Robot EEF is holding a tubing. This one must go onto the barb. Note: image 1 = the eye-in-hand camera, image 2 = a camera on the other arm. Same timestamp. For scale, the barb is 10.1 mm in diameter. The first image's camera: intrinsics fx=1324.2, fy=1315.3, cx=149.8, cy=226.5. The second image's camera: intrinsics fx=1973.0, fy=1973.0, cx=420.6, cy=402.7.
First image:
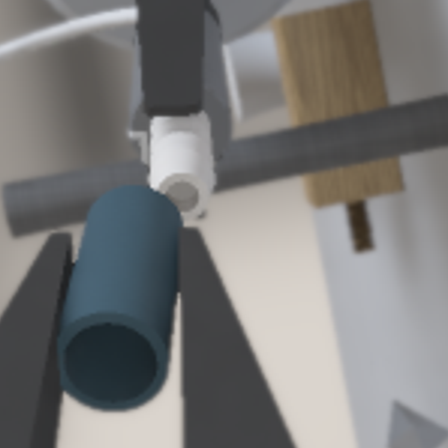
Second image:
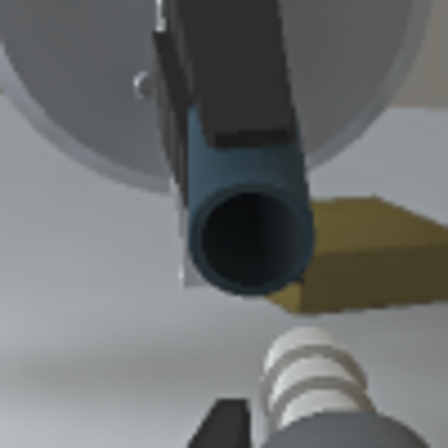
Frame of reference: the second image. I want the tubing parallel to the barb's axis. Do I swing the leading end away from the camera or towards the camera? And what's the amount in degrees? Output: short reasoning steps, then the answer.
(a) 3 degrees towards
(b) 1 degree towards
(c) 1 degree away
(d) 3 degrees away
Leading end at (252, 240)
20 mm back along its center line: (246, 171)
If it were straight, that would be at (239, 182)
The difference has a component of 9.1 px towards the camera
At about 8.55 px/mm, that's 9.1 / 8.55 = 1.1 mm
Its tail end leans asin(1.1 / 20) = 3° that way, so its leading end points away from the camera
Answer: a
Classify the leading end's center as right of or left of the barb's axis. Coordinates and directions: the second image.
Left
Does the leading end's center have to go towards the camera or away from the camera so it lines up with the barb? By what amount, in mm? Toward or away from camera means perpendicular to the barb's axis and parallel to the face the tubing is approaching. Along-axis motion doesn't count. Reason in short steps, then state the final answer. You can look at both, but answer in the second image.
The second image: leading end at (252, 240), barb at (307, 365)
The first image: leading end at (135, 228), barb at (182, 196)
Let g be the gap along the axis, d the offset away from the second image's camera, and s the offset to the right in the second image
s ≈ -2.6 mm
In the second image it looks 13.9 mm out along the axis: 0.39 g - 0.92 d - 0.02 s = 13.9
In the first image it looks 4.1 mm out along the axis: 0.38 g + 0.13 d + 0.91 s = 4.1
Solving: g = 19.4 mm, d = -6.8 mm
Answer: Away, 6.8 mm
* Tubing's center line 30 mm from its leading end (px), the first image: (113, 345)
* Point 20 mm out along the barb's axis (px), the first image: (183, 253)
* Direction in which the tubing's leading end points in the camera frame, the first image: [0.07, -0.44, 0.89]
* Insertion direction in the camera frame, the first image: [0.01, -0.40, 0.91]
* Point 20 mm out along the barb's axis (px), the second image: (289, 292)
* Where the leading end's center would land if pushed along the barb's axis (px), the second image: (265, 305)
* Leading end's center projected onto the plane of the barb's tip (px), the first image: (138, 176)
